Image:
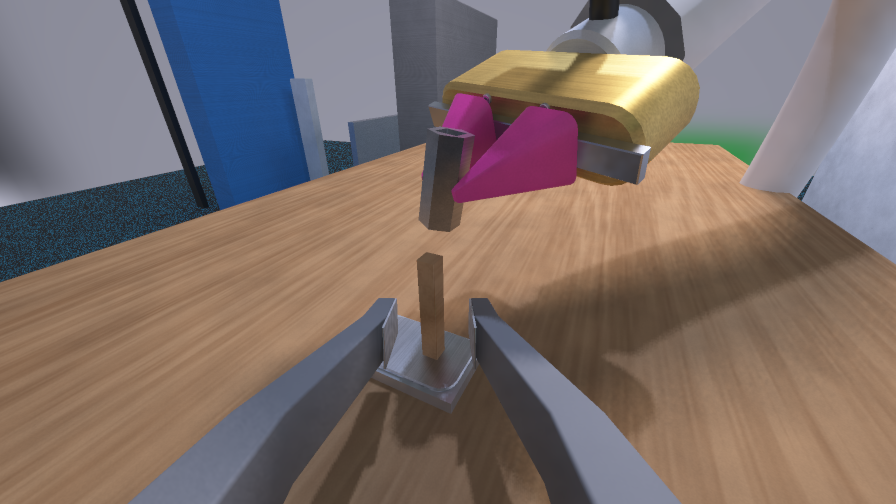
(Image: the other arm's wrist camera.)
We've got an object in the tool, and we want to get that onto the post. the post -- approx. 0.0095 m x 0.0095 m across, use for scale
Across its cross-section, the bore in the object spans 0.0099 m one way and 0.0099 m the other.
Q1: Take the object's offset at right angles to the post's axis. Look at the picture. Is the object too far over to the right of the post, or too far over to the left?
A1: right
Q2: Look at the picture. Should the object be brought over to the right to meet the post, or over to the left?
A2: left
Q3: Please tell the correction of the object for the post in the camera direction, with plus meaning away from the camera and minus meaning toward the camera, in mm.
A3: -5 mm
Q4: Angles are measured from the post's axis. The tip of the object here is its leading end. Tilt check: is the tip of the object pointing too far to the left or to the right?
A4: left
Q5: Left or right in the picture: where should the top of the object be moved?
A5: Left
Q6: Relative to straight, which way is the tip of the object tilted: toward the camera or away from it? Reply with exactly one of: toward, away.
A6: away
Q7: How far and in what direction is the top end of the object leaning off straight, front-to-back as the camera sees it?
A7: 3.6° toward the camera
